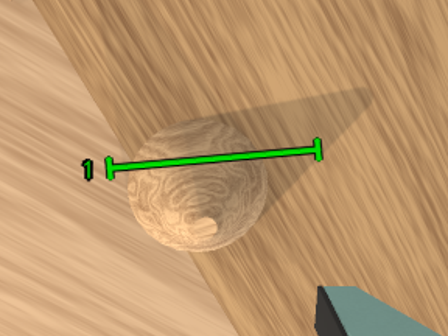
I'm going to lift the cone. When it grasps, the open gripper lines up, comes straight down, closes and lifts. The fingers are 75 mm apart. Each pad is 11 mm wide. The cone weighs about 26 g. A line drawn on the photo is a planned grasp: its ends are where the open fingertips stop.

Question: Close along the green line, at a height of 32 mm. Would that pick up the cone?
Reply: No.
